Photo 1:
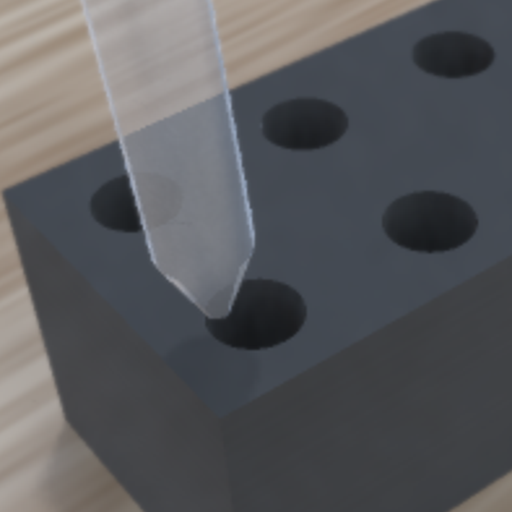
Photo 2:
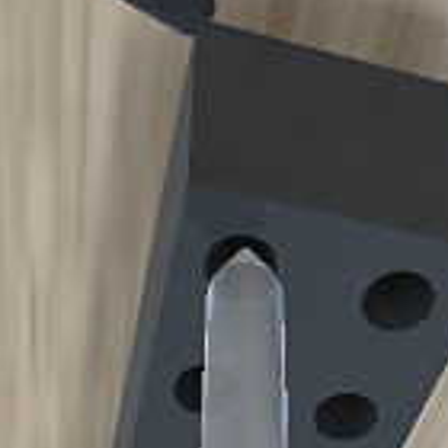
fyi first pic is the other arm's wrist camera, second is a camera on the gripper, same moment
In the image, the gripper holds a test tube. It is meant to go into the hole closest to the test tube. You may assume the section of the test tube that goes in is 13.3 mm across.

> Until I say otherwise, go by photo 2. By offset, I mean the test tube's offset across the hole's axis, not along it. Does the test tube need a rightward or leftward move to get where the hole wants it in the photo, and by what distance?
Leftward, 0.8 mm

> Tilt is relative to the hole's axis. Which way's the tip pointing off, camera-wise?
Away from the camera.

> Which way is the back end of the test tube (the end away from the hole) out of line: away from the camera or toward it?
Toward it

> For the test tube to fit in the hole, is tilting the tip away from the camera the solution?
No

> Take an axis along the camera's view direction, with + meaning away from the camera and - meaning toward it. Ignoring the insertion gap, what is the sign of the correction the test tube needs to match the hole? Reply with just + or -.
+
